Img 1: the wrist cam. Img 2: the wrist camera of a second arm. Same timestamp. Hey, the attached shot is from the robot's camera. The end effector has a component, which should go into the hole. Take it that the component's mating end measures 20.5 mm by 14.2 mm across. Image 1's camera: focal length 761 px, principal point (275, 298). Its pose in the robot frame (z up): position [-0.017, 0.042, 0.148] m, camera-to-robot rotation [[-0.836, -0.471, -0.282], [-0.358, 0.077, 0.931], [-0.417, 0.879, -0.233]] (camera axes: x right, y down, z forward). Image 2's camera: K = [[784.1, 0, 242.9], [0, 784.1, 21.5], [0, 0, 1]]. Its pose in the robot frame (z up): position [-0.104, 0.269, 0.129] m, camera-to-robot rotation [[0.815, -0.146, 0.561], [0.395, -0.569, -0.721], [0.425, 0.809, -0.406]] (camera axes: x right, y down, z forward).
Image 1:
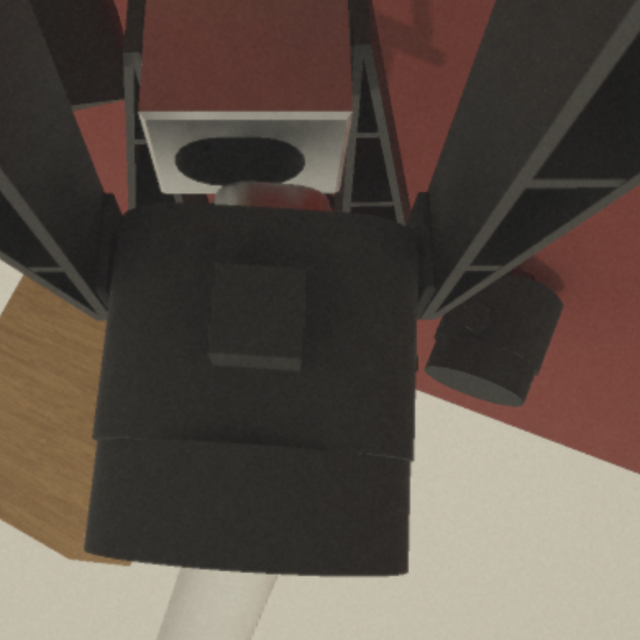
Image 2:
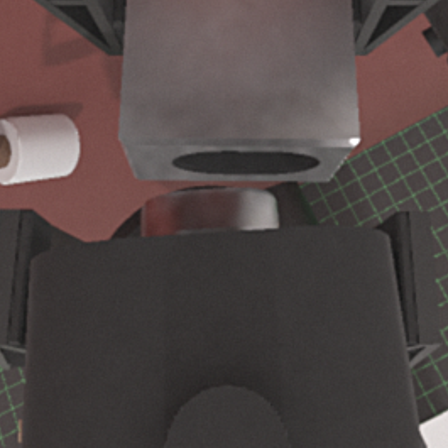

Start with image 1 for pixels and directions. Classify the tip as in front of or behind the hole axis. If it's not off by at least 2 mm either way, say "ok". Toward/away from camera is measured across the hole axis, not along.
ok
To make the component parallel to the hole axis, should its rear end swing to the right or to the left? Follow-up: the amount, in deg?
4° right
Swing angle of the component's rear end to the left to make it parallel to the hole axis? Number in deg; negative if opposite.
-4
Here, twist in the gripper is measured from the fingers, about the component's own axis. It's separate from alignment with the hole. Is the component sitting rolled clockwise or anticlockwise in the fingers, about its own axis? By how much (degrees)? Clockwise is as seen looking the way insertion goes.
0°
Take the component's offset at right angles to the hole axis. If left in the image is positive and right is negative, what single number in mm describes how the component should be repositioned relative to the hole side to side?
+6 mm
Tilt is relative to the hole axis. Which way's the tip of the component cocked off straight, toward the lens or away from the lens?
Toward
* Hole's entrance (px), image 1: (240, 163)
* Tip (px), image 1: (272, 197)
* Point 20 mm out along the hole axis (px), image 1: (238, 267)
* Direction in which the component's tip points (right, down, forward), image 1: [0.07, -0.97, 0.25]
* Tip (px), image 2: (208, 201)
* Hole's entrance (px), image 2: (246, 163)
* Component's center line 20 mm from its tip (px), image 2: (216, 343)
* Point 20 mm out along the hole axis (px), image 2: (246, 299)
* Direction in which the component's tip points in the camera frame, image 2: [-0.08, -0.88, 0.47]
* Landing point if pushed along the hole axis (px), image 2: (209, 161)
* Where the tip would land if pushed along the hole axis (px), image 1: (272, 167)
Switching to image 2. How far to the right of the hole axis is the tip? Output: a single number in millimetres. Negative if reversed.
-6
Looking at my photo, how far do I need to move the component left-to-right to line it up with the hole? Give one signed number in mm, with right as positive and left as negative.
+6 mm
